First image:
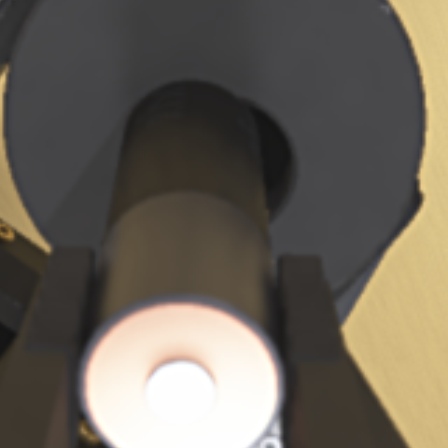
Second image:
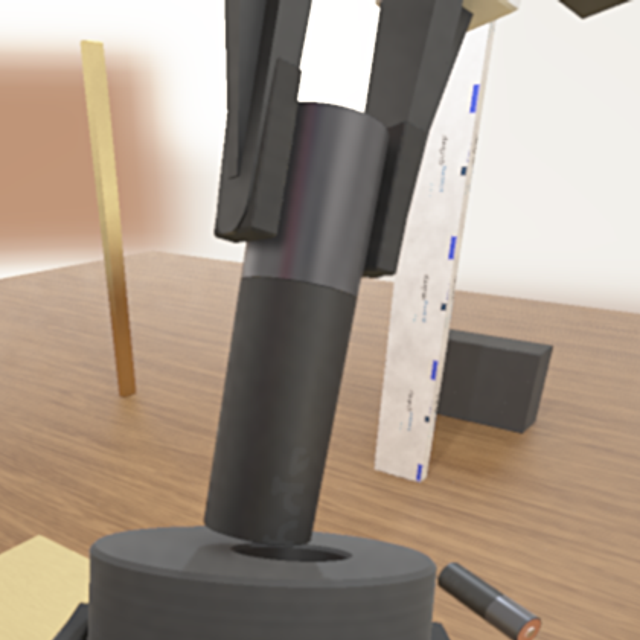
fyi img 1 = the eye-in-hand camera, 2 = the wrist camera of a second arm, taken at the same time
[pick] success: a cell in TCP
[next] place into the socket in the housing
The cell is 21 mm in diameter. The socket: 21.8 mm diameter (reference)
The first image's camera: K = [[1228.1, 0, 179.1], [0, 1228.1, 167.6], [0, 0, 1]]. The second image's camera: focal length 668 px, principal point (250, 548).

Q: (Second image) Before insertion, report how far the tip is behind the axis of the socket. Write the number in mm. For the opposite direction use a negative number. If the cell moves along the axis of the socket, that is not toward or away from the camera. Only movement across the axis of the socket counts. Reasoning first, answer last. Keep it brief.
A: The second image: tip at (257, 531), socket at (291, 551)
The first image: tip at (190, 144), socket at (223, 168)
Let g be the gap along the axis, d the offset away from the second image's camera, and s the offset to the right in the second image
s ≈ -6.7 mm
In the second image it looks 3.3 mm out along the axis: 0.99 g + 0.15 d = 3.3
In the first image it looks -2.9 mm out along the axis: 0.24 g - 0.85 d + 0.47 s = -2.9
Solving: g = 3.2 mm, d = 0.6 mm
Answer: 0.6
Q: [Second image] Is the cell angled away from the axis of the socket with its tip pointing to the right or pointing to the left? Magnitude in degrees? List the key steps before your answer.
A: Tip at (257, 531)
50 mm back along its center line: (304, 254)
If it were straight, that would be at (271, 256)
The difference has a component of 33.5 px to the right
At about 5.66 px/mm, that's 33.5 / 5.66 = 5.9 mm
Its rear end leans asin(5.9 / 50) = 7° that way, so its tip points to the left
Answer: left, 7 degrees
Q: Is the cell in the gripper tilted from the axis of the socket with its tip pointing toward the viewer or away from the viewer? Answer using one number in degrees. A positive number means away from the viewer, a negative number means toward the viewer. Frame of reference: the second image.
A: 5
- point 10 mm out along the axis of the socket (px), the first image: (221, 184)
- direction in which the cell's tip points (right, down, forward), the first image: [0.02, -0.37, 0.93]
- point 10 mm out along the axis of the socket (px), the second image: (294, 498)
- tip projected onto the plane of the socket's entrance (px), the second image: (256, 548)
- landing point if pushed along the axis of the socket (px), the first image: (192, 139)
